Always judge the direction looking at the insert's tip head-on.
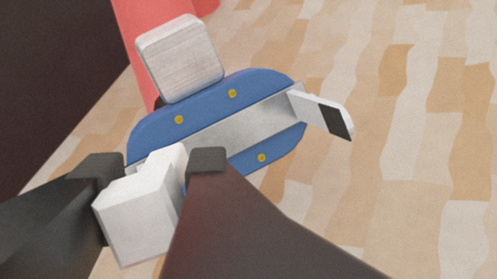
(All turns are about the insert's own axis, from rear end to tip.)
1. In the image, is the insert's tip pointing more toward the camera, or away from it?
away
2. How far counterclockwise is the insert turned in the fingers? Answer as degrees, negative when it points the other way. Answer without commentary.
-16.5
